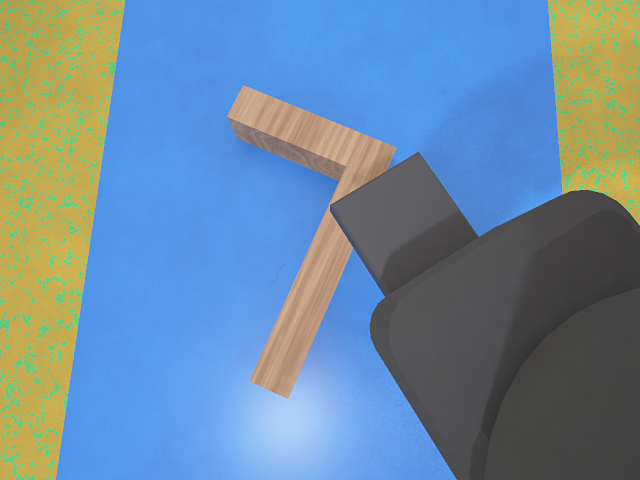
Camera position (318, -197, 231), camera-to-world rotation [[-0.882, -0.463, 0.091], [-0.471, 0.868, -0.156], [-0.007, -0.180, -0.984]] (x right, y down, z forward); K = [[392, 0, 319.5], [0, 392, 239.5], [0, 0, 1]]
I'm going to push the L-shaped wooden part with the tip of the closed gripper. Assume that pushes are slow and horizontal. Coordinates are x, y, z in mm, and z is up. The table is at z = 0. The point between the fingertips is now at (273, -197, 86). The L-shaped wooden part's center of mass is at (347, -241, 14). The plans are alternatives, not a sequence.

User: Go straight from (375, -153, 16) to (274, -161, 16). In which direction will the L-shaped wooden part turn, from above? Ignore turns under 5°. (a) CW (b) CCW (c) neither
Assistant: b

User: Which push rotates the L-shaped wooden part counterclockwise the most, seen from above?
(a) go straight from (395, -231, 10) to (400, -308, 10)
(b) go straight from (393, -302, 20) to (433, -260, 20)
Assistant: (b)

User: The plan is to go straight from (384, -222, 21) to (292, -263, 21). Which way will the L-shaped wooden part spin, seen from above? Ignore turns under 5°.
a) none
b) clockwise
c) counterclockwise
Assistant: c

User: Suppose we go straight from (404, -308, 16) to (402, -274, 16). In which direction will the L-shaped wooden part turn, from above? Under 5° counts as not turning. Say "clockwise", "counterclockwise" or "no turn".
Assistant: counterclockwise

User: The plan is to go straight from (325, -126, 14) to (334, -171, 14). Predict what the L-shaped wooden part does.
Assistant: It slides along with almost no turn.
